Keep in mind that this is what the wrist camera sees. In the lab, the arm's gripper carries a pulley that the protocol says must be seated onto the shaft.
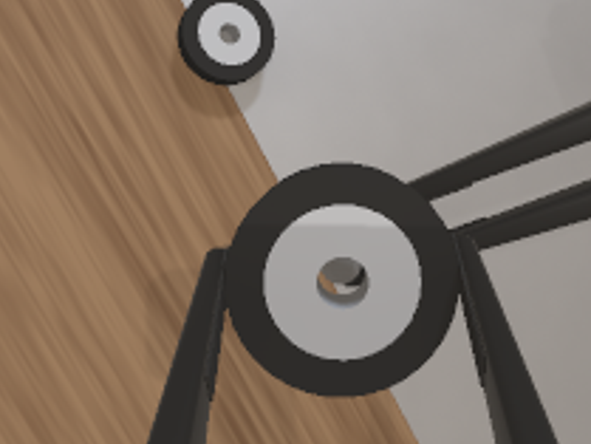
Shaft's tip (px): [340, 265]
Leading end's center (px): [341, 270]
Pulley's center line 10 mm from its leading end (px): [342, 280]
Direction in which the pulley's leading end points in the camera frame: [-0.05, -0.10, 0.99]
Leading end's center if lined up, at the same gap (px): [341, 271]
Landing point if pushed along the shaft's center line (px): [340, 264]
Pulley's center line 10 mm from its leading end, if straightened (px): [342, 280]
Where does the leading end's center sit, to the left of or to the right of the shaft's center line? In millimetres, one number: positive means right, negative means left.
0.0
